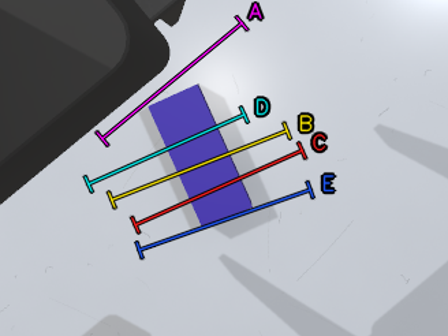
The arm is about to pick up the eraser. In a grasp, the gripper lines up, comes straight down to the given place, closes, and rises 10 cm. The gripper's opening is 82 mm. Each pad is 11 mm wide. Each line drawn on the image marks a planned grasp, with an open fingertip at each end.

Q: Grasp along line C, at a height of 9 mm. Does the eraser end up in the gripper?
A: Yes.
